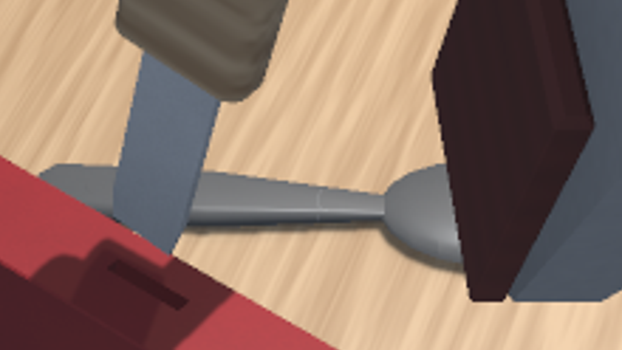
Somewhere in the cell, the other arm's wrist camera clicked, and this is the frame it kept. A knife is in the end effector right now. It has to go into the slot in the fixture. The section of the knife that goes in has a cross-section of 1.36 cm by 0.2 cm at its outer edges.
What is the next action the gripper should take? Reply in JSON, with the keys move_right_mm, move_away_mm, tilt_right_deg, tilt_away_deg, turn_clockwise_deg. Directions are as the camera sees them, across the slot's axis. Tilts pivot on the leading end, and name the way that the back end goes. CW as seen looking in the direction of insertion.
{"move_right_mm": 1.9, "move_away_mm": -7.0, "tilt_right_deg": -4, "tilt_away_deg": 9, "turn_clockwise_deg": 0}
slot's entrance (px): (147, 284)
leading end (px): (142, 234)
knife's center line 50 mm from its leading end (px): (193, 29)
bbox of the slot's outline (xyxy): [106, 258, 189, 311]
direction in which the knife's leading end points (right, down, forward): [-0.08, 0.62, 0.78]
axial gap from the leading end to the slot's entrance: 4.6 mm
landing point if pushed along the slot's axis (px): (140, 253)
